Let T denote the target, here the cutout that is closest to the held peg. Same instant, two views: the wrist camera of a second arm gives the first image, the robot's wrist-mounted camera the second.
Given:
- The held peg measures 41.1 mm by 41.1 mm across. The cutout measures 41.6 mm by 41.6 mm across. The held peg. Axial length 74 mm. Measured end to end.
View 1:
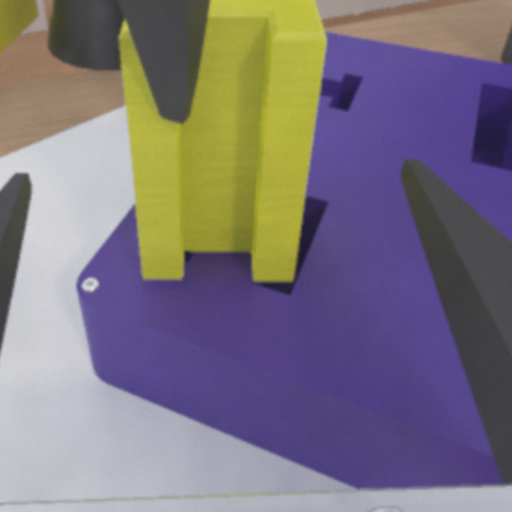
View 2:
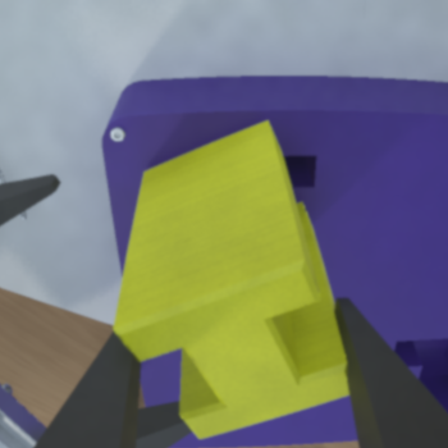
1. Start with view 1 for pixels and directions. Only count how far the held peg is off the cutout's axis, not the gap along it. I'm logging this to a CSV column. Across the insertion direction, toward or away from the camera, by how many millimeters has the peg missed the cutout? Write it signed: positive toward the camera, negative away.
3.3
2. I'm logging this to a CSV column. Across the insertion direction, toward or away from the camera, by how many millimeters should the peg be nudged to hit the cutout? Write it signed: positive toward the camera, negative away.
-3.3
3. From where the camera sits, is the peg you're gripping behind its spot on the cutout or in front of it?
In front
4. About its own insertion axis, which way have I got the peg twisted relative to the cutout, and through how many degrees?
Counterclockwise, through 22 degrees.
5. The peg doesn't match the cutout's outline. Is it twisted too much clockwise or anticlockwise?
anticlockwise
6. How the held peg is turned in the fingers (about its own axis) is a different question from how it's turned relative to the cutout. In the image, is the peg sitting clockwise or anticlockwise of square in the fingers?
anticlockwise
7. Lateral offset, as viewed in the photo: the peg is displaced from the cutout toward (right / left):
Left
